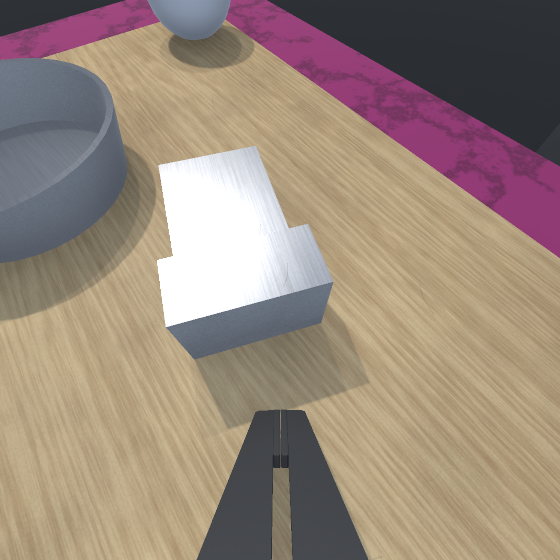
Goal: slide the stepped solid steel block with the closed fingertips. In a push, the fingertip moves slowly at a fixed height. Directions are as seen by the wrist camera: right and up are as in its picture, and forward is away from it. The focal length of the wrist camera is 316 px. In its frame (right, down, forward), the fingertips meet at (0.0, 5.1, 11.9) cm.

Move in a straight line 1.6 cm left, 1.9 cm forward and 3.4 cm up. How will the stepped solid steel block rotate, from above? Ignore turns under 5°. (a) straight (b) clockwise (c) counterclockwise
a

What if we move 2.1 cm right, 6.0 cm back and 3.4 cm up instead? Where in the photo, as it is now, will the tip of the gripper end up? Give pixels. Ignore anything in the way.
(391, 372)

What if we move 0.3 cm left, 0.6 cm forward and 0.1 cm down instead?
(273, 412)

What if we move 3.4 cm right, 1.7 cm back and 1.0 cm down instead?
(384, 467)

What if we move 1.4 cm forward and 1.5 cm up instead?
(280, 366)
